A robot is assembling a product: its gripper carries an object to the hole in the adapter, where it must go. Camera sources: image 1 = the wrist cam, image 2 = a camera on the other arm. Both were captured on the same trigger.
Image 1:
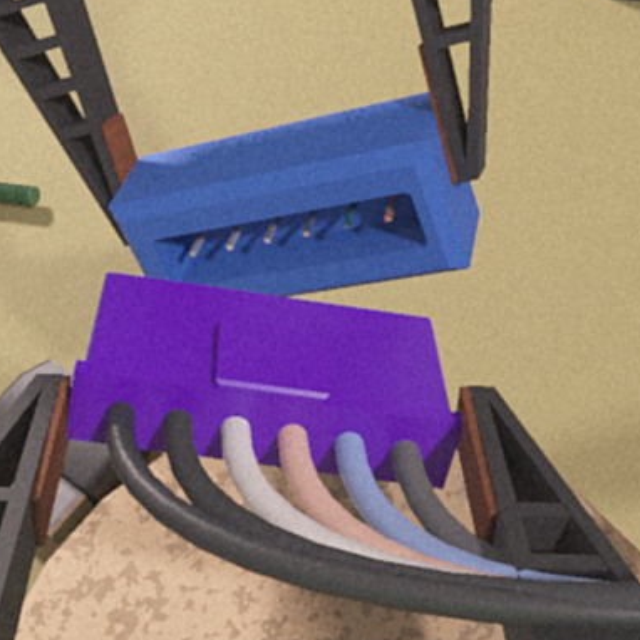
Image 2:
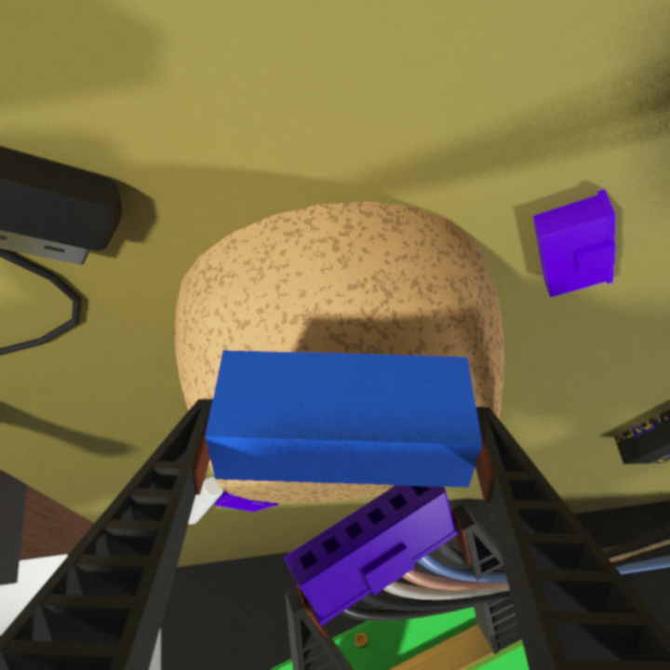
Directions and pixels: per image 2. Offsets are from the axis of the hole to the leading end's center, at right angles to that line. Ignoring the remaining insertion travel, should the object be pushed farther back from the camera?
Yes.
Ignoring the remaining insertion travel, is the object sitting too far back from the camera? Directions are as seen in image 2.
No.
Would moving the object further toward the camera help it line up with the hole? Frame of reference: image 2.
No
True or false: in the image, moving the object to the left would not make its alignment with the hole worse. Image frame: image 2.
True
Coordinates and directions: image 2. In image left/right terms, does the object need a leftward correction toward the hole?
Yes
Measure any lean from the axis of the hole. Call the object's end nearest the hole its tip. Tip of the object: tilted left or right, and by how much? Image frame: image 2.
Left by 15°
